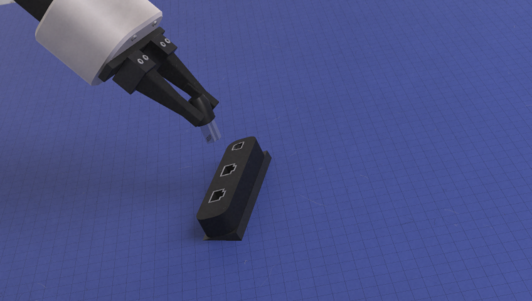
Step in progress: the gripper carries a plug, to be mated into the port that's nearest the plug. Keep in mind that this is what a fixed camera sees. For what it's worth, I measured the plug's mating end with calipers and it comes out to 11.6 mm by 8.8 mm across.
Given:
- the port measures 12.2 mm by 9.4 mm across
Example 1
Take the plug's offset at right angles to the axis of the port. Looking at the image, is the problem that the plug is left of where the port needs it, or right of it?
It's right of it.
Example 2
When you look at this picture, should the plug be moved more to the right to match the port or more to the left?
left
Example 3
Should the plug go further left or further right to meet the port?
left
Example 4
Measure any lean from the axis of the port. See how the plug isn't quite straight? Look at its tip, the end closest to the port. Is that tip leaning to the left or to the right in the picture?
Left
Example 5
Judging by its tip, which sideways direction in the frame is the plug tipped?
Left
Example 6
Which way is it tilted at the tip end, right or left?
left
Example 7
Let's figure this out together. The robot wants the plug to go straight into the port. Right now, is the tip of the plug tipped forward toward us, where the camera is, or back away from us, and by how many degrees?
Forward toward us, 7.5 degrees.
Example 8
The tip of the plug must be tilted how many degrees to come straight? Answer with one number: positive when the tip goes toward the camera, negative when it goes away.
-7.5°
